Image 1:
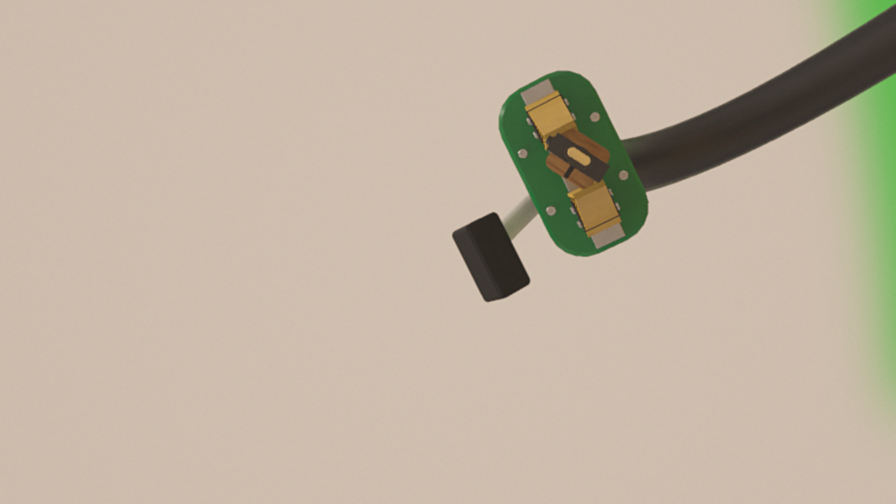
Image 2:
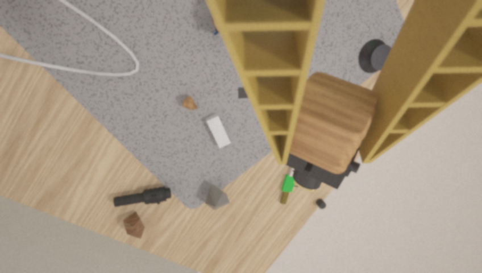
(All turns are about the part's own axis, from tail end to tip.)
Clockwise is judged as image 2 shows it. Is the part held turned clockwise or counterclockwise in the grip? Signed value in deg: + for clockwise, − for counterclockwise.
30
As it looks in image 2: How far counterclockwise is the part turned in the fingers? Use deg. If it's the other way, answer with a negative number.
-30
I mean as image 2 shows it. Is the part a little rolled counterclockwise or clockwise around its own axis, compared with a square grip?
Clockwise
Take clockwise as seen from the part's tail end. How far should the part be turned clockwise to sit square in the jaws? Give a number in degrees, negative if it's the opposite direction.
-30
